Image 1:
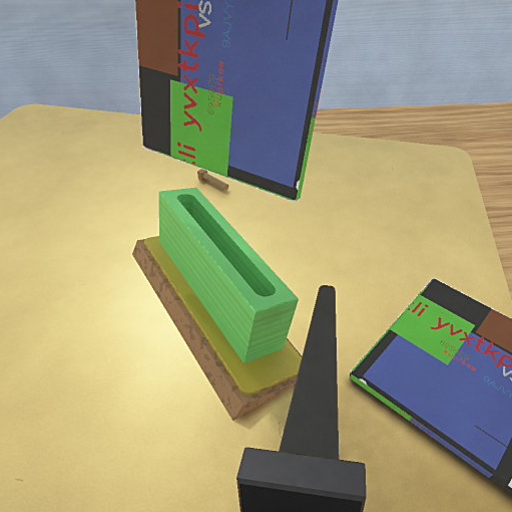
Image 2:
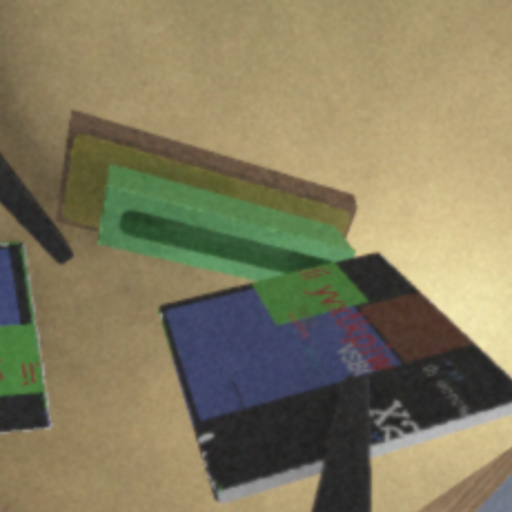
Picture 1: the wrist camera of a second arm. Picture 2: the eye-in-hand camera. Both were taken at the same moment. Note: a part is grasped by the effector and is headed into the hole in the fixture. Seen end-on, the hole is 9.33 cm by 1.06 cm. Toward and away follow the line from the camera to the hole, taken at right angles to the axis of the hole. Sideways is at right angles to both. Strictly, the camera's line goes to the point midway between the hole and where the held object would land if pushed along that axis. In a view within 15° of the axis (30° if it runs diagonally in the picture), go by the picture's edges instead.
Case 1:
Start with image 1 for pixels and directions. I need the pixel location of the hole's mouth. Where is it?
(220, 238)
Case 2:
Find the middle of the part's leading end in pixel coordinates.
(216, 172)
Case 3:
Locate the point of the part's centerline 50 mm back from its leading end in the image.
(223, 47)
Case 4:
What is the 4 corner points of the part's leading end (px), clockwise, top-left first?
(145, 148), (151, 147), (297, 199), (292, 201)
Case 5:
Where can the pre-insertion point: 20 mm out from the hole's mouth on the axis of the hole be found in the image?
(225, 203)
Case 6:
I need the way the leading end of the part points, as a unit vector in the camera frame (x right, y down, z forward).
[-0.15, 0.80, 0.58]
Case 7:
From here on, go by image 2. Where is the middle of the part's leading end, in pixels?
(272, 283)
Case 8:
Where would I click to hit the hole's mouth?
(233, 248)
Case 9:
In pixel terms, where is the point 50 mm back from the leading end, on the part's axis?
(317, 351)
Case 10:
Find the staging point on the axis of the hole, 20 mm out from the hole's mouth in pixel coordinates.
(241, 266)
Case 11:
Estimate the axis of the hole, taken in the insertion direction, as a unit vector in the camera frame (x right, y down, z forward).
[-0.21, -0.56, 0.80]
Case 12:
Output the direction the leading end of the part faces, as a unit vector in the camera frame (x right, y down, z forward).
[-0.30, -0.58, 0.75]
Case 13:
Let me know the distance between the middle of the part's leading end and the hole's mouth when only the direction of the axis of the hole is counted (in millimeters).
30.6 mm
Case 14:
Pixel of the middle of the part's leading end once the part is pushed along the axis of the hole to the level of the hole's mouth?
(258, 254)
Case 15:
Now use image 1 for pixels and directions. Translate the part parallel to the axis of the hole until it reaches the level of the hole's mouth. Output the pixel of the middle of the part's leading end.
(210, 227)
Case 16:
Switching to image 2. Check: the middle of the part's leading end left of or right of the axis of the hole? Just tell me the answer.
Right
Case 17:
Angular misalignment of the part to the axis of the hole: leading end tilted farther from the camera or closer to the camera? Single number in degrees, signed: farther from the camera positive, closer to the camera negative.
-4.5
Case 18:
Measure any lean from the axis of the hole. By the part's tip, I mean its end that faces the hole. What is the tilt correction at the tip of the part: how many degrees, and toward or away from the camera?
4.5° away from the camera
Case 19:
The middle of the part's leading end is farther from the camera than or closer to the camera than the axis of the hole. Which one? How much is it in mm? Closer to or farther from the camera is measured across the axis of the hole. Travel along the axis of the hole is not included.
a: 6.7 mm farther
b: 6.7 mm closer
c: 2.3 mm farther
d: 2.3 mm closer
a
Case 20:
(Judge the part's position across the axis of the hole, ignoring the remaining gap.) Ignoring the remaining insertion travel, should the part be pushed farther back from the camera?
No.
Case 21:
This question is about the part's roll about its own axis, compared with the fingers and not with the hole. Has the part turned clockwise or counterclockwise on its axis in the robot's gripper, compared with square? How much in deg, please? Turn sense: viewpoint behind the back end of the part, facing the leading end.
Counterclockwise, 7.3°
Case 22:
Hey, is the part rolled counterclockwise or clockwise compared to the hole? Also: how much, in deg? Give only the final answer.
Counterclockwise, 25.7°
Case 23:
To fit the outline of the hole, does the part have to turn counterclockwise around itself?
No
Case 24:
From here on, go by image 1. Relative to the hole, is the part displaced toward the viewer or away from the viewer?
Away from the viewer
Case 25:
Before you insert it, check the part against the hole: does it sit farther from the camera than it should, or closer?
Farther
